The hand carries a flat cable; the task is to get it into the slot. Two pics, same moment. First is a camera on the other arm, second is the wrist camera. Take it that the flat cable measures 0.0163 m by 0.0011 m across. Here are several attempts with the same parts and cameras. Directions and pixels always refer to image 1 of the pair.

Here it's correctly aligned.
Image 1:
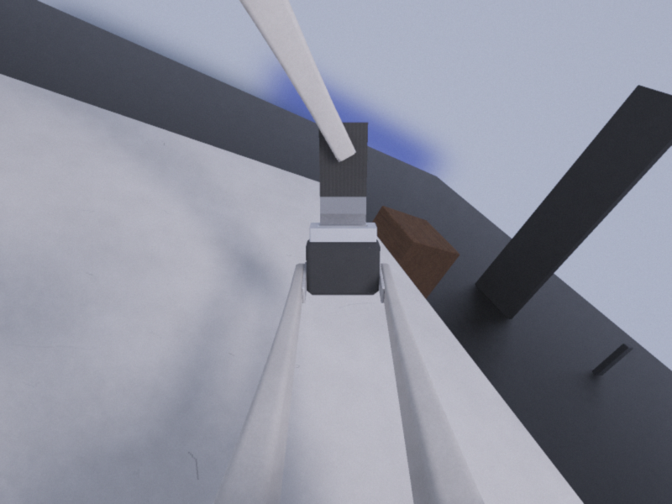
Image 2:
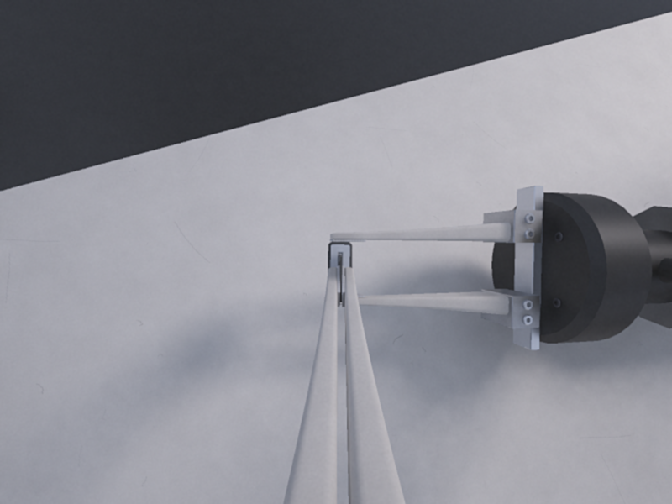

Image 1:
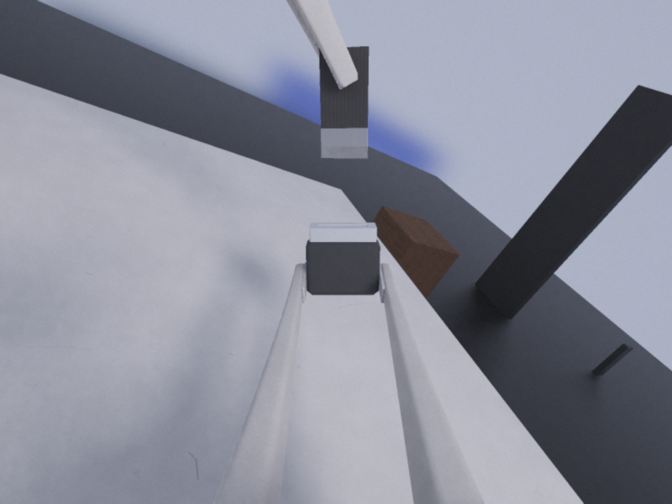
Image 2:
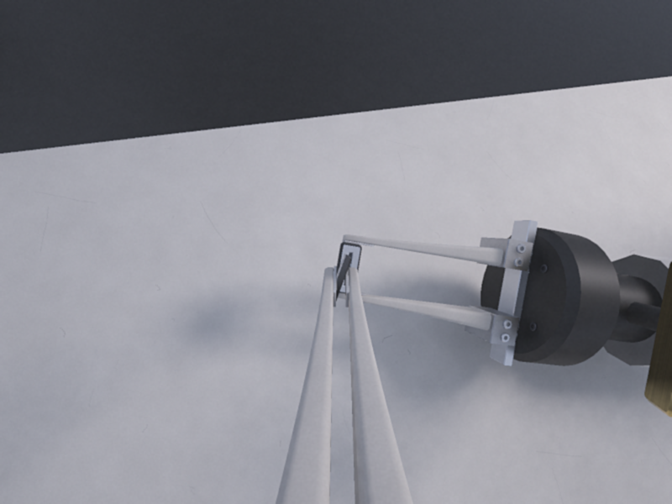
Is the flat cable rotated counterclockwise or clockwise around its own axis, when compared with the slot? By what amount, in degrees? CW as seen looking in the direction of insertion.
clockwise, 11°
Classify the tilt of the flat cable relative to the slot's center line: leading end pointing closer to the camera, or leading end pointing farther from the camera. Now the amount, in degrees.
farther, 1°
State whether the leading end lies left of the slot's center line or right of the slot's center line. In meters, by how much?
right, 0.0004 m
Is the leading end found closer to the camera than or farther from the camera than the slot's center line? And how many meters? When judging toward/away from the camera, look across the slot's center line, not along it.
farther, 0.0049 m
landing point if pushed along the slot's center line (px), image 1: (344, 222)
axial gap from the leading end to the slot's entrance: 0.0232 m

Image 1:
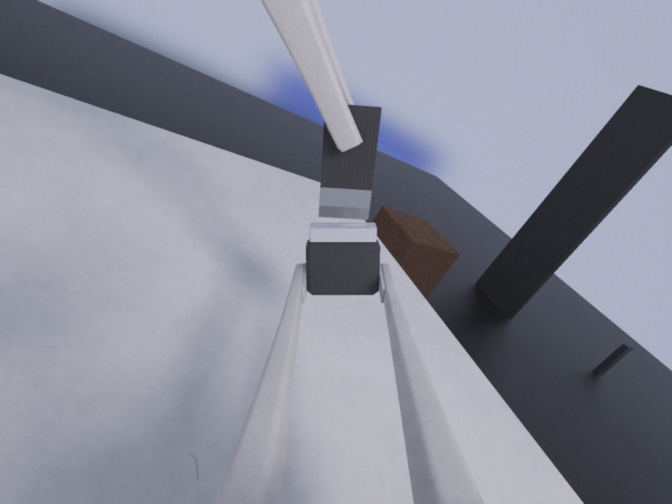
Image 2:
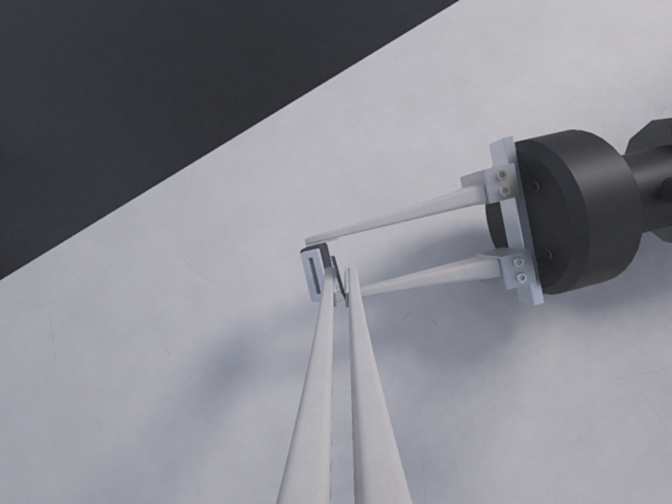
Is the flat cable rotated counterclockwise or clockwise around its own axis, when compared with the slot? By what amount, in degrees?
counterclockwise, 2°
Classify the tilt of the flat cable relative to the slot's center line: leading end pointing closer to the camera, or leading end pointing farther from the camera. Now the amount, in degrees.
farther, 9°
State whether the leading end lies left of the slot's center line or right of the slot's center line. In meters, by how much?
right, 0.0001 m
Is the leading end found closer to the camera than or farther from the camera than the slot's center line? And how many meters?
closer, 0.0111 m
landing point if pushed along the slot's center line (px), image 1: (343, 233)
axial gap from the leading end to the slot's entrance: 0.0053 m

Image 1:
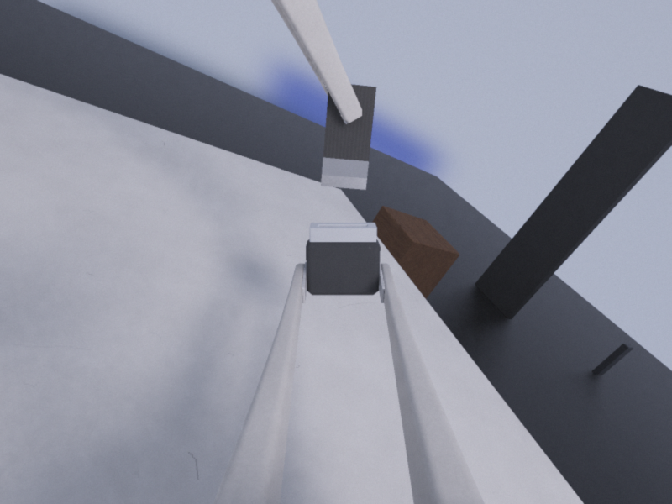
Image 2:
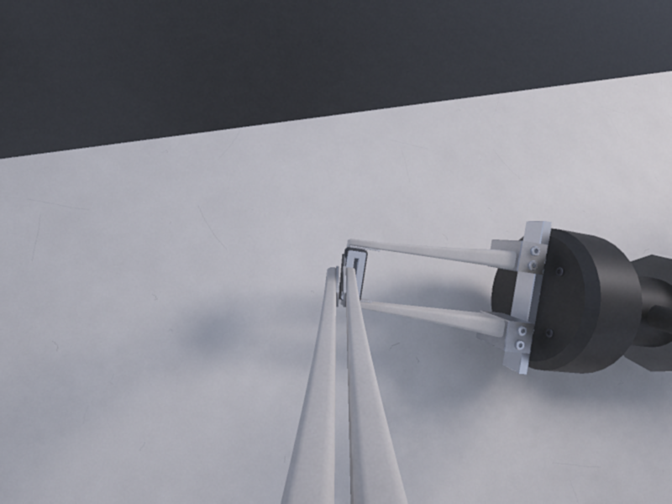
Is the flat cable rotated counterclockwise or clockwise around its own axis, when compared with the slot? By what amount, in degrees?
counterclockwise, 3°
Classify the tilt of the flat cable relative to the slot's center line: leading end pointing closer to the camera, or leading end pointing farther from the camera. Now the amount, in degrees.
closer, 3°
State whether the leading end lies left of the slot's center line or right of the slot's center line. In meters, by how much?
right, 0.0001 m
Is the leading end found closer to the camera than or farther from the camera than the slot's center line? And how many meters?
farther, 0.0055 m
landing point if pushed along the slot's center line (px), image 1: (343, 221)
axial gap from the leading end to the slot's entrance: 0.0127 m
